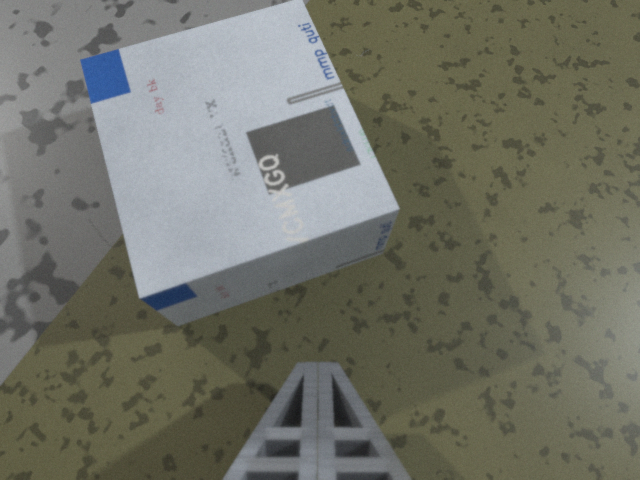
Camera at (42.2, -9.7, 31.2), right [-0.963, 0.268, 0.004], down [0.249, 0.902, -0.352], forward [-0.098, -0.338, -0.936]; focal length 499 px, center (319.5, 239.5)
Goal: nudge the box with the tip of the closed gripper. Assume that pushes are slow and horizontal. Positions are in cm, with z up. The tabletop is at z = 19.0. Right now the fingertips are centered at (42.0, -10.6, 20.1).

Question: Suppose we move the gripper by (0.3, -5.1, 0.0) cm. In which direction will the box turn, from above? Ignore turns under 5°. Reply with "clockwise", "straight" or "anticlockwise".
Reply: straight
